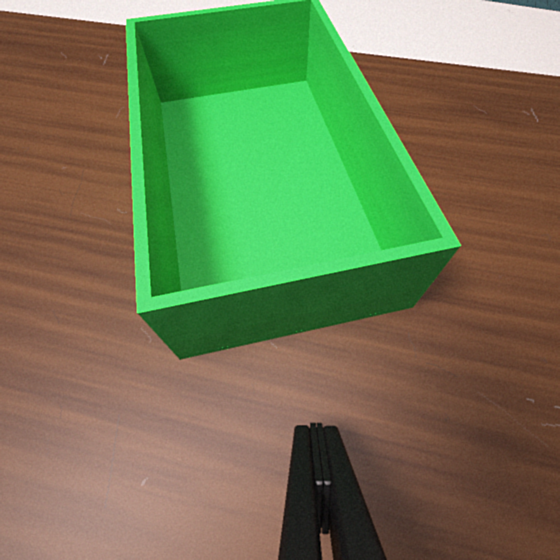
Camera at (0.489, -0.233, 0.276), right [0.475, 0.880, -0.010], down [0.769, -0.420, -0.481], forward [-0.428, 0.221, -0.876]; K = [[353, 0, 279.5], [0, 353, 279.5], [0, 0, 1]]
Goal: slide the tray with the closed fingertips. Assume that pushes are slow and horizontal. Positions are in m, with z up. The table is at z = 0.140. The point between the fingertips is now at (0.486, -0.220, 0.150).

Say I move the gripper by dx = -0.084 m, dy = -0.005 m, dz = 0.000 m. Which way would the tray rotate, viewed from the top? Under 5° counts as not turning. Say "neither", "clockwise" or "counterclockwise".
clockwise
